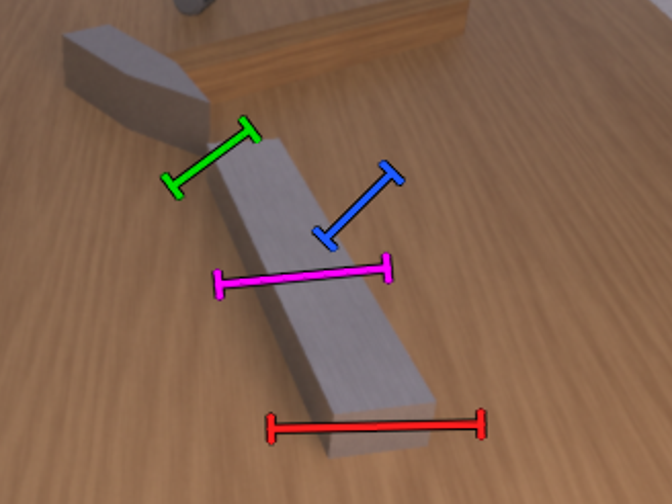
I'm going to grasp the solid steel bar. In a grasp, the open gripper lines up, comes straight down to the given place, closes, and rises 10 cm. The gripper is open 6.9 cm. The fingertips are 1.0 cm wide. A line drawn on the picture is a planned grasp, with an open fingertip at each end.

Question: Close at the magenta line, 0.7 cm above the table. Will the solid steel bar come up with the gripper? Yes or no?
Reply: Yes
